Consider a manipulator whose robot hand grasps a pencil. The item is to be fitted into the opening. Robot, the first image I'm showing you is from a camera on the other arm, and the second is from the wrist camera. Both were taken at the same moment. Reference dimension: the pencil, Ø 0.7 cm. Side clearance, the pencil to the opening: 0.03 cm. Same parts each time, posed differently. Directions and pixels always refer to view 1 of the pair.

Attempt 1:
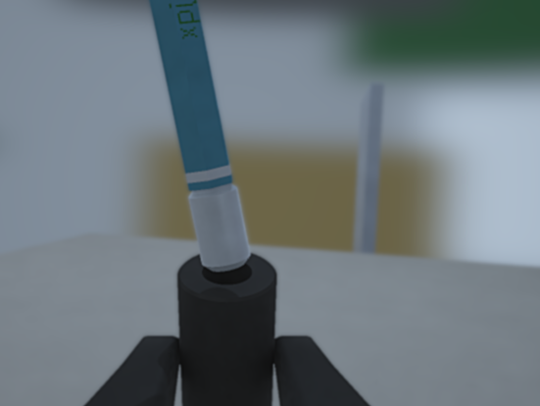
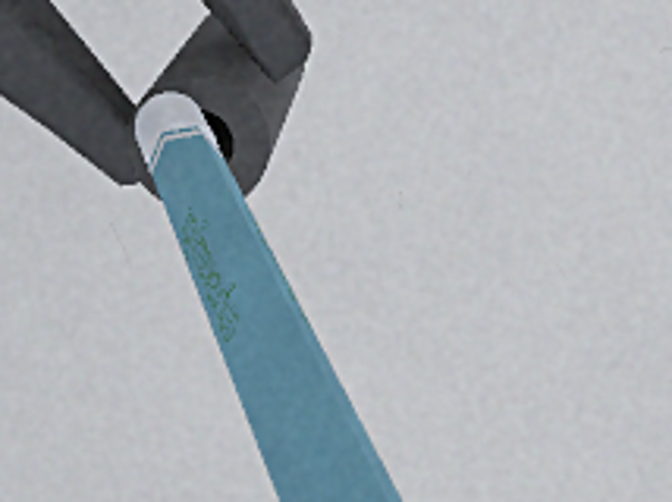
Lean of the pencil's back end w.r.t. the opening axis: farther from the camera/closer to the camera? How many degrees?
Farther, 13°
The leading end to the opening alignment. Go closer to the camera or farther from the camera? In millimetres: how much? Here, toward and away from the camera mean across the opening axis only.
Farther, 4.1 mm
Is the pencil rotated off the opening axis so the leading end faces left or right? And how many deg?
Right, 11°
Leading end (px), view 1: x=227, y=265
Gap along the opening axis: 3.4 mm

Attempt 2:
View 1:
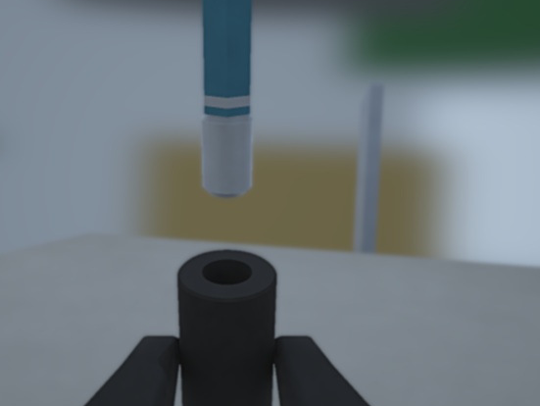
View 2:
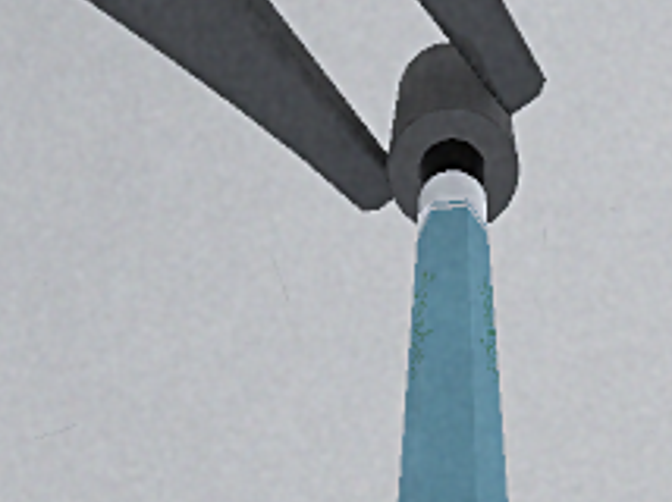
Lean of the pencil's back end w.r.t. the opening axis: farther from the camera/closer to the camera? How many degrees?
0°
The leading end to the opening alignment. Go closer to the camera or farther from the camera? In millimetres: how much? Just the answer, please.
0.0 mm
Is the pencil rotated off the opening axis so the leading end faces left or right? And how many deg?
0°
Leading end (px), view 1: x=227, y=191
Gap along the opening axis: 13.0 mm

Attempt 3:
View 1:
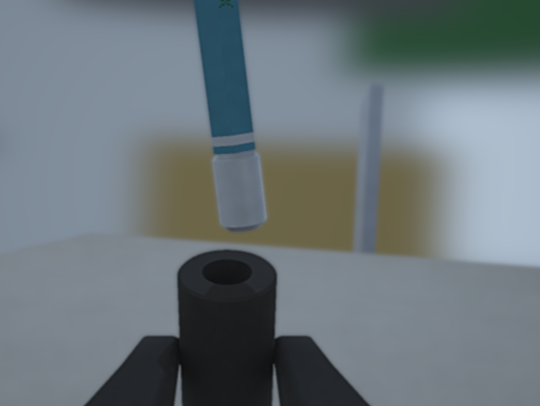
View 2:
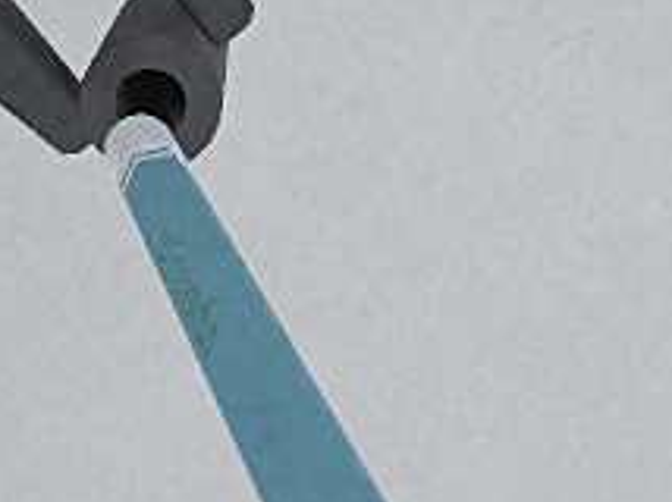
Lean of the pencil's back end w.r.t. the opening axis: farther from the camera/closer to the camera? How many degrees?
Farther, 11°
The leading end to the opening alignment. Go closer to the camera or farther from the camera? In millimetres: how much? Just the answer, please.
Closer, 1.9 mm
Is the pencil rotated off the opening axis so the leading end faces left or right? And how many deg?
Right, 7°
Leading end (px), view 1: x=244, y=227
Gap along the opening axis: 6.5 mm

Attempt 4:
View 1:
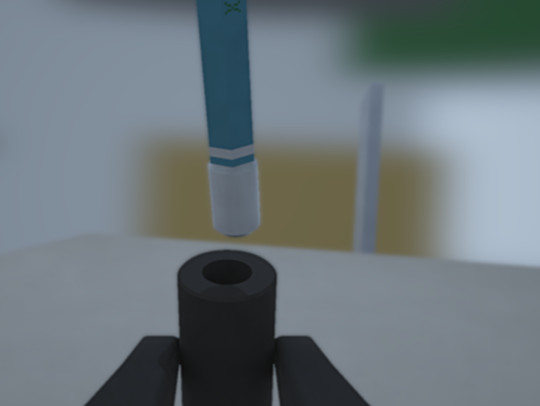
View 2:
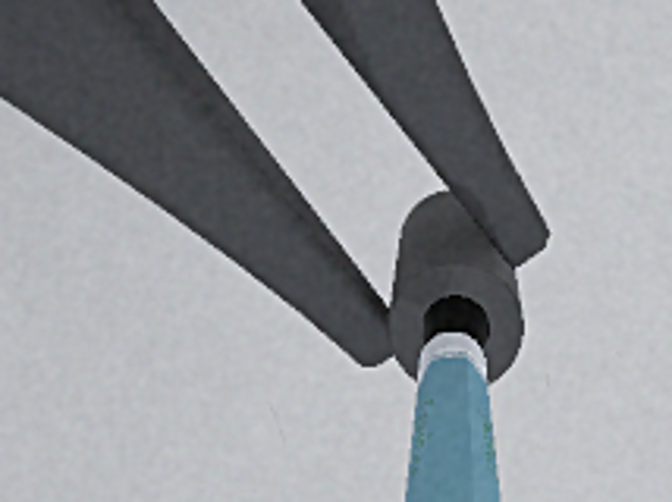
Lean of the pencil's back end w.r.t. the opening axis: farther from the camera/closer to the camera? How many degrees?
Closer, 5°
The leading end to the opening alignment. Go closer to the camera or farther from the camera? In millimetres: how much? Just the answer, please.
Closer, 1.5 mm
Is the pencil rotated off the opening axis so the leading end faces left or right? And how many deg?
Right, 4°
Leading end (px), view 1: x=237, y=228
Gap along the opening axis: 6.5 mm

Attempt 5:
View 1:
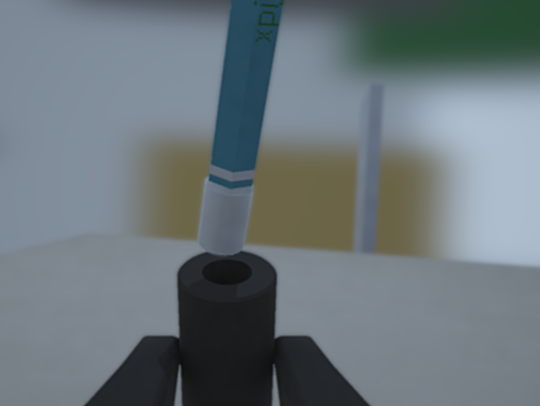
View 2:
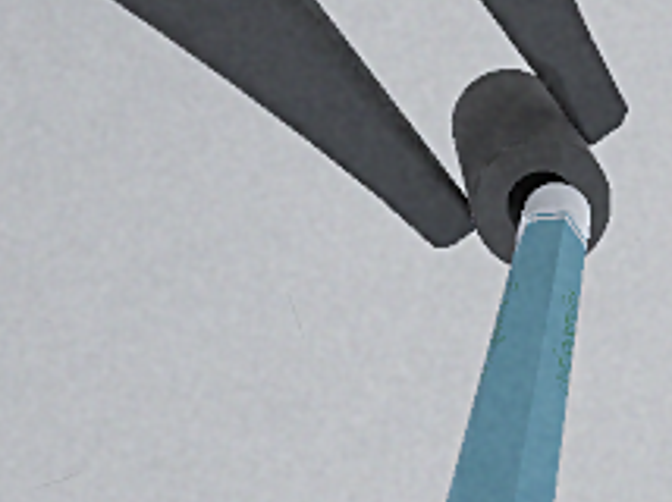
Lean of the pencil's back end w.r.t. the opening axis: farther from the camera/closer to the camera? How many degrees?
Closer, 5°
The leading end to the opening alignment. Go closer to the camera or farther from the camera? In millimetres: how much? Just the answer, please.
Closer, 0.7 mm
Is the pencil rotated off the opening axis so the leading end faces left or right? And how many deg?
Left, 7°
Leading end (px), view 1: x=220, y=247
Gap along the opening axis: 3.7 mm
